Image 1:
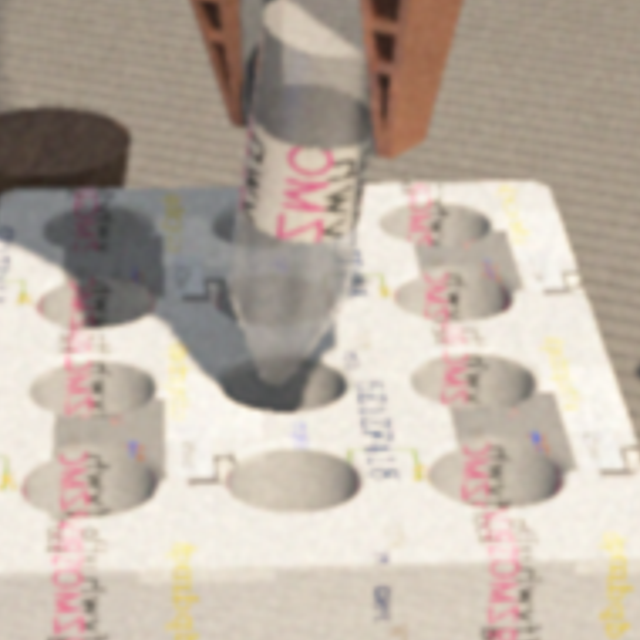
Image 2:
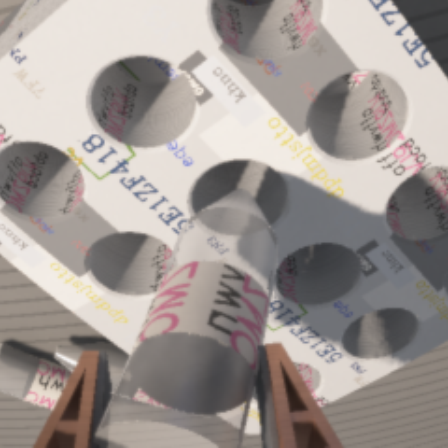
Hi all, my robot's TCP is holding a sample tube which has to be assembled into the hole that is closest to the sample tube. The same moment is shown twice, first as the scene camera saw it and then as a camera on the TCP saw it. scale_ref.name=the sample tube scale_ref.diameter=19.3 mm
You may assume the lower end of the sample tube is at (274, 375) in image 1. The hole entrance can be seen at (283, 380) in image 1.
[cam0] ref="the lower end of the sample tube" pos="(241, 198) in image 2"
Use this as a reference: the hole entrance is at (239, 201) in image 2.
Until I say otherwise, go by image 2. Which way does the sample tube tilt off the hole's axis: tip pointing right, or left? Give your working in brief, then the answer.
Tip at (241, 198)
50 mm back along its center line: (190, 376)
If it were straight, that would be at (254, 392)
The difference has a component of 62.5 px left
At about 6.69 px/mm, that's 62.5 / 6.69 = 9.3 mm
Its back end leans asin(9.3 / 50) = 11° that way, so its tip points right
Answer: right
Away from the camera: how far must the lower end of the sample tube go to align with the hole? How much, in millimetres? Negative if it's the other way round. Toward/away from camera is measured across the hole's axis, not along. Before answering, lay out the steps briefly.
Image 2: tip at (241, 198), hole at (239, 201)
Image 1: tip at (274, 375), hole at (283, 380)
Let g be the gap along the axis, d the offset away from image 2's camera, and s the offset to the right in image 2
s ≈ 0.4 mm
In image 2 it looks -0.7 mm out along the axis: 0.62 g + 0.79 d = -0.7
In image 1 it looks 0.8 mm out along the axis: 0.89 g + 0.4 d + 0.24 s = 0.8
Solving: g = 1.8 mm, d = -2.3 mm
Answer: 2.3
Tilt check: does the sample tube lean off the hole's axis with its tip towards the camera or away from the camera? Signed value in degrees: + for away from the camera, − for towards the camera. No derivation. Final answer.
5
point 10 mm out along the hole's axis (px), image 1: (284, 325)
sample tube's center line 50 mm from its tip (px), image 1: (313, 115)
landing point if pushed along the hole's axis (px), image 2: (241, 193)
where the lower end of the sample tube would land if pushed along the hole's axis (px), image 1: (274, 385)
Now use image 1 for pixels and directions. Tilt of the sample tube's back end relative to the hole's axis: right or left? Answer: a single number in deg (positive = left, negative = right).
-7
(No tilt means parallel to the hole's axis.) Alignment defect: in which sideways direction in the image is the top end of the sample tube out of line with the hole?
Right
